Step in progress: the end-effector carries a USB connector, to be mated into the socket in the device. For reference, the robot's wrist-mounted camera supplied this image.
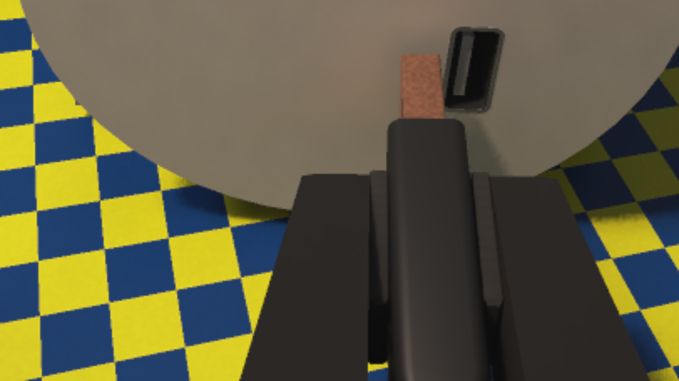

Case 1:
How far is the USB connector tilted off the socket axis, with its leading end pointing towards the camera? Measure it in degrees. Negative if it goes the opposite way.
0.8

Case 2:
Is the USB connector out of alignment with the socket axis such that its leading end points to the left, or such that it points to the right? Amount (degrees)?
0.7° right

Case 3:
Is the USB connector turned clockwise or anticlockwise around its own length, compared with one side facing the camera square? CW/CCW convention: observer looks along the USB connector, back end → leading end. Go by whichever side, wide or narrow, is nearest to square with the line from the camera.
clockwise

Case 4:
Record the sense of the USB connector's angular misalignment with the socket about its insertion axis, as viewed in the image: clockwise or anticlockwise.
anticlockwise

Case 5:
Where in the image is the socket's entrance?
(471, 71)

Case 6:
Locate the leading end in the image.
(418, 89)

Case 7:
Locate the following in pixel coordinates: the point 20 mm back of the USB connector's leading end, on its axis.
(426, 228)

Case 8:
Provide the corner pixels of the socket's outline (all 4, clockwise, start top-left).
(456, 29), (500, 32), (485, 109), (443, 108)

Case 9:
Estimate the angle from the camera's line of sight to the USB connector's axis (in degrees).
44.9

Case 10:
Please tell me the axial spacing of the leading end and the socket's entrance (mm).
2.3

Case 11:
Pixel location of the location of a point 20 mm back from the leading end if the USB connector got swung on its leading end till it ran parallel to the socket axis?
(428, 226)

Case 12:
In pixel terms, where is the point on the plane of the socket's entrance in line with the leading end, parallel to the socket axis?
(417, 76)
